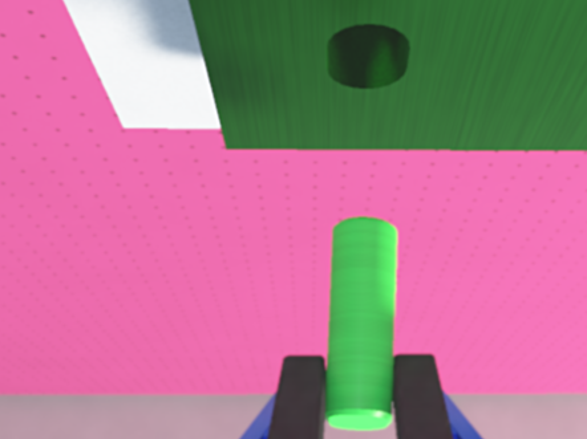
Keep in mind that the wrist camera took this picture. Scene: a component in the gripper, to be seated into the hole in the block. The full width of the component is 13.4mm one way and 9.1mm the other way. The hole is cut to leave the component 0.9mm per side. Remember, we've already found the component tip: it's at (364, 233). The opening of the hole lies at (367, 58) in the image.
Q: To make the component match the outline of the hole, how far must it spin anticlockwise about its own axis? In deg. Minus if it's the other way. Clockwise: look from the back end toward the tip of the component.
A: -2

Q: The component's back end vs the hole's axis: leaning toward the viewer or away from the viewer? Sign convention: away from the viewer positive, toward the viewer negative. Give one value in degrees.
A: 0

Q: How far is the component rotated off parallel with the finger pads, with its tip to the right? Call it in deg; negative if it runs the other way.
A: 3

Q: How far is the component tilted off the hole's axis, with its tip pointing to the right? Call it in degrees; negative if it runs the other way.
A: 3

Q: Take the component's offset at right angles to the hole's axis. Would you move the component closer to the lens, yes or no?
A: Yes

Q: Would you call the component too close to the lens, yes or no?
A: No

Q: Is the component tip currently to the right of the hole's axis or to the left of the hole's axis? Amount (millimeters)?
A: 1 mm left

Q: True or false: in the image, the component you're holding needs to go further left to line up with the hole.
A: False

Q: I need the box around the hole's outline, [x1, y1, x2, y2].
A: [326, 24, 410, 88]

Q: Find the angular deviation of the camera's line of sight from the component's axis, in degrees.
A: 68

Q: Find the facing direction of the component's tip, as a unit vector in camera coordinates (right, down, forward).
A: [0.03, -0.98, 0.18]

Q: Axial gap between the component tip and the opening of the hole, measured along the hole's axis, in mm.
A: 20 mm

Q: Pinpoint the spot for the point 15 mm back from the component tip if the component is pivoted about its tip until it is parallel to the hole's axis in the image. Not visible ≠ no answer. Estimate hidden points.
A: (366, 335)

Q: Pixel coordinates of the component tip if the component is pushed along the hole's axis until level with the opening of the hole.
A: (362, 104)
